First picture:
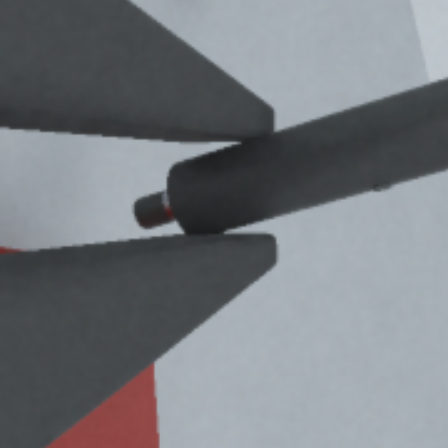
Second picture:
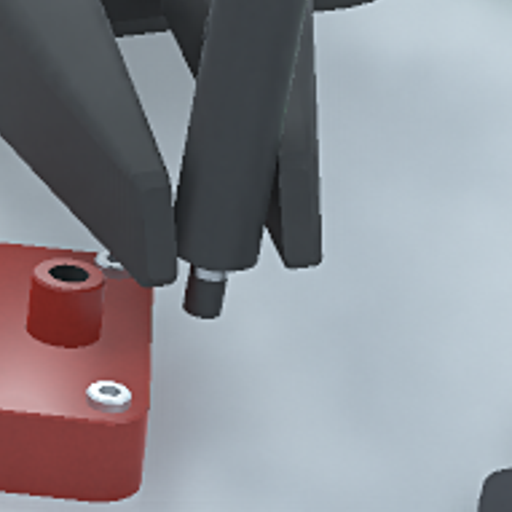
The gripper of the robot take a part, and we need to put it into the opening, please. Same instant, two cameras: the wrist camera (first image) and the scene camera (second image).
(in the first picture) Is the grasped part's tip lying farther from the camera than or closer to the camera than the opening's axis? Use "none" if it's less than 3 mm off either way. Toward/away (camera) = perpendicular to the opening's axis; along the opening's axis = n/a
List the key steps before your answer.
The first picture: tip at (142, 214), opening at (108, 327)
The second picture: tip at (201, 310), opening at (69, 273)
Let g be the gap along the axis, d the offset away from the first picture's camera, and s the offset downward in the first picture
s ≈ -15.7 mm
In the first picture it looks 7.2 mm out along the axis: 0.83 g + 0.56 d + 0.04 s = 7.2
In the second picture it looks -2.9 mm out along the axis: 0.9 g - 0.42 d - 0.08 s = -2.9
Solving: g = 1.1 mm, d = 12.3 mm
=> Farther

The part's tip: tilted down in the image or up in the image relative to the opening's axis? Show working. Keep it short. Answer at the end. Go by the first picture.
Tip at (142, 214)
30 mm back along its center line: (315, 163)
If it were straight, that would be at (320, 177)
The difference has a component of 15.0 px up in the image
At about 6.88 px/mm, that's 15.0 / 6.88 = 2.2 mm
Its rear end leans asin(2.2 / 30) = 4° that way, so its tip points down in the image
=> Down

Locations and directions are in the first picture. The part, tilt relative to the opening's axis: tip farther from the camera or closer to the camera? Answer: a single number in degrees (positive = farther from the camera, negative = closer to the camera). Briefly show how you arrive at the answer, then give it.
Tip at (142, 214)
30 mm back along its center line: (315, 163)
If it were straight, that would be at (320, 177)
The difference has a component of 1.8 px closer to the camera
At about 2.3 px/mm, that's 1.8 / 2.3 = 0.8 mm
Its rear end leans asin(0.8 / 30) = 2° that way, so its tip points farther from the camera
=> 2
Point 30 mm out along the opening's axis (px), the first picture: (303, 296)
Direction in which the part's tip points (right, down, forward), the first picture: [-0.91, 0.25, 0.33]
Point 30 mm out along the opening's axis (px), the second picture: (90, 68)
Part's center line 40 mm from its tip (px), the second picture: (253, 30)
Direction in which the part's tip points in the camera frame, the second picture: [-0.14, 0.95, 0.29]
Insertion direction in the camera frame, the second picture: [-0.07, 0.94, 0.32]
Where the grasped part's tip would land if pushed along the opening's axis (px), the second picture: (200, 318)
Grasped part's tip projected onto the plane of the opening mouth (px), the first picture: (136, 215)
